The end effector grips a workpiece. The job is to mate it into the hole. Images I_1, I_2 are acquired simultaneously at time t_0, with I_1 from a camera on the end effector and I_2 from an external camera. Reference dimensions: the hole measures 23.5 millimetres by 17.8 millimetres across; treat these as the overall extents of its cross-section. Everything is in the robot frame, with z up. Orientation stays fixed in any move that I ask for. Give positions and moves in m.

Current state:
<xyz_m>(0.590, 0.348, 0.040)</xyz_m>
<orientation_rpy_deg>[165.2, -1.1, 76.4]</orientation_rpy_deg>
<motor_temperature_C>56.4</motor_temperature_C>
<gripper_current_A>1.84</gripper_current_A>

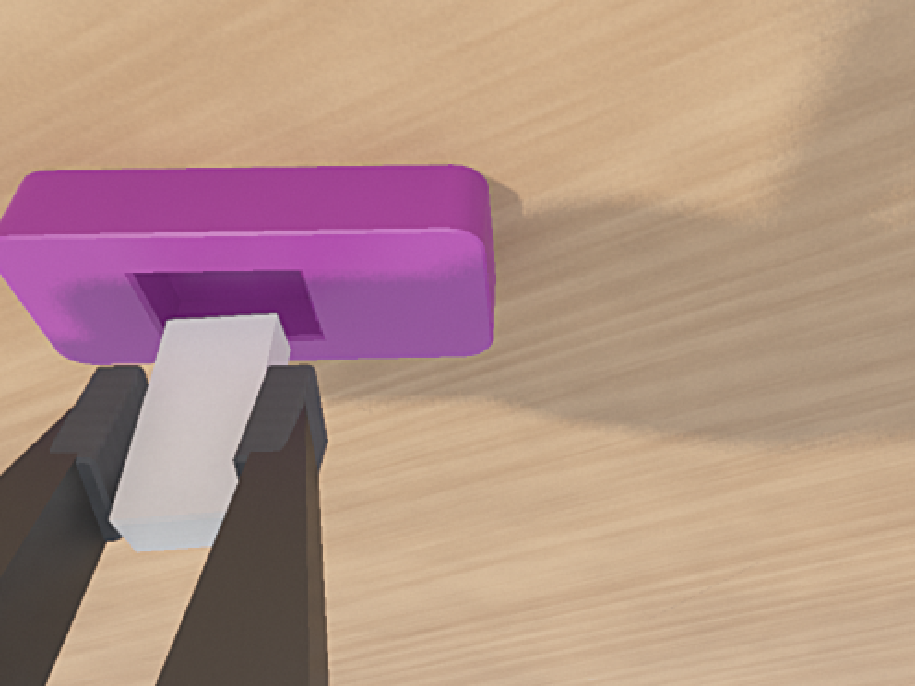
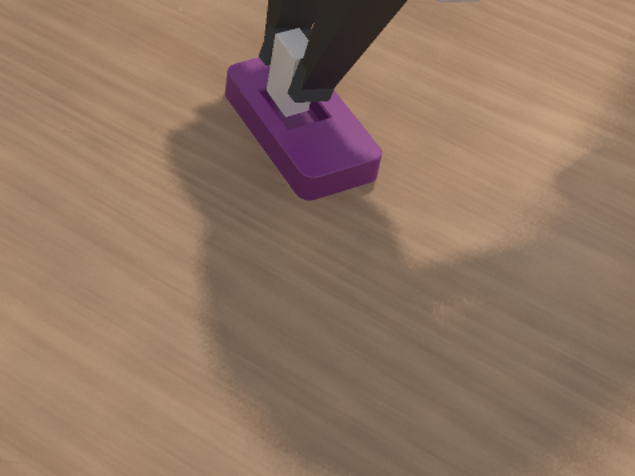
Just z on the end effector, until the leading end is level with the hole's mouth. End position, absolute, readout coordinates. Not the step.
(0.590, 0.348, 0.038)
